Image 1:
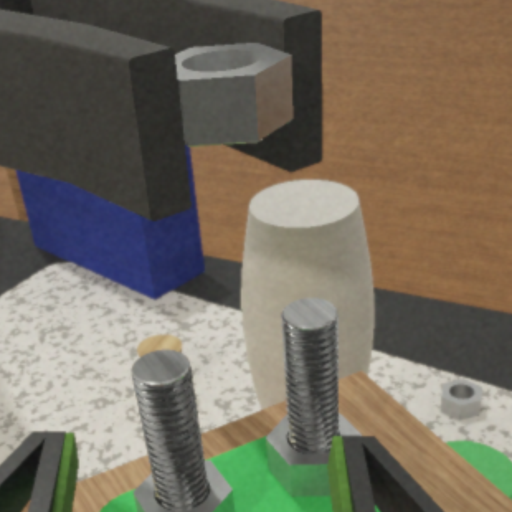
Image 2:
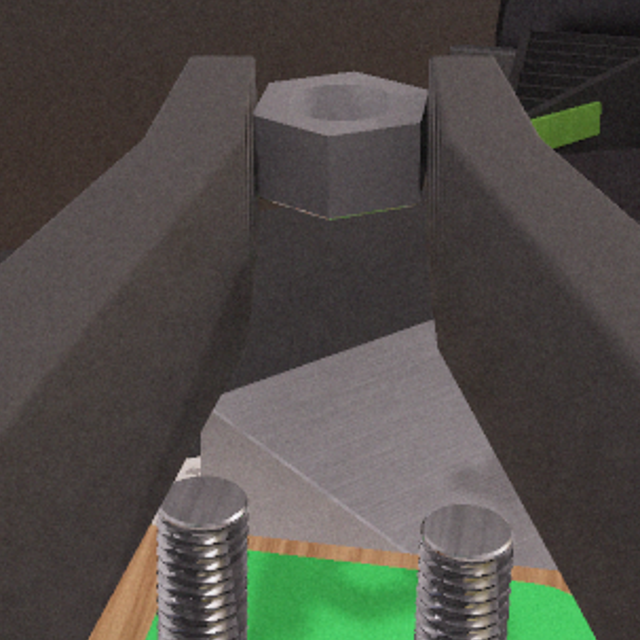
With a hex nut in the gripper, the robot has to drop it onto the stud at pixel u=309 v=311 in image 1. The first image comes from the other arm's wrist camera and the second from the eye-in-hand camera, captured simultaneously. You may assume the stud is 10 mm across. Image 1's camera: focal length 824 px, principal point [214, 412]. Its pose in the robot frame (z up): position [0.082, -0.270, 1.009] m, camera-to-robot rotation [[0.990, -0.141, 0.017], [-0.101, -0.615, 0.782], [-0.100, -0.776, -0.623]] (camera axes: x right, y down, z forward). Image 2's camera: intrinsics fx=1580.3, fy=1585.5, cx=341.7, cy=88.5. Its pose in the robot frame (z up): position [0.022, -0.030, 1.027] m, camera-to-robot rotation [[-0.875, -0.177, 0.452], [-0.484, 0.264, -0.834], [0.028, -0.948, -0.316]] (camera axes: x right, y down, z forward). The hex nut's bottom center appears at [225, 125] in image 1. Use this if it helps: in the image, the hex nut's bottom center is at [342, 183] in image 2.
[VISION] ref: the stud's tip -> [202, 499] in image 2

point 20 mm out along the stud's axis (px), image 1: [305, 202]
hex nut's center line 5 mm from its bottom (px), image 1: [222, 87]
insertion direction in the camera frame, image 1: [0.10, 0.78, 0.62]
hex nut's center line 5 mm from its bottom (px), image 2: [342, 135]
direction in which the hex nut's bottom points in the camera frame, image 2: [0.00, 0.94, 0.33]
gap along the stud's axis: 36.2 mm
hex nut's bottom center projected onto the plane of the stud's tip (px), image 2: [332, 501]
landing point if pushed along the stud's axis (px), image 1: [245, 343]
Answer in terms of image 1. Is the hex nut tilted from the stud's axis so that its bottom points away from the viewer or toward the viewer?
toward
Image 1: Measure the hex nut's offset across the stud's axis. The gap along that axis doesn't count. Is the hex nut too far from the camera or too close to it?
Too close to the camera, by 8.3 mm.
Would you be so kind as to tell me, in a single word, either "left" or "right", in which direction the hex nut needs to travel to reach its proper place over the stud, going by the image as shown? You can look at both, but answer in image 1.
right
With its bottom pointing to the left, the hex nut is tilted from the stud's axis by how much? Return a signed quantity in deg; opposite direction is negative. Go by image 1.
+1
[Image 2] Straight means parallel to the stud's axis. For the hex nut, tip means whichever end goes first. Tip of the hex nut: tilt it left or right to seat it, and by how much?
Left by 2°
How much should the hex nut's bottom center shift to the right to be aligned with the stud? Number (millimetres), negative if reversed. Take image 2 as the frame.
-13.7
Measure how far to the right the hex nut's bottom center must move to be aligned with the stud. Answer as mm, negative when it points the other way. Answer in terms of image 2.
-13.7
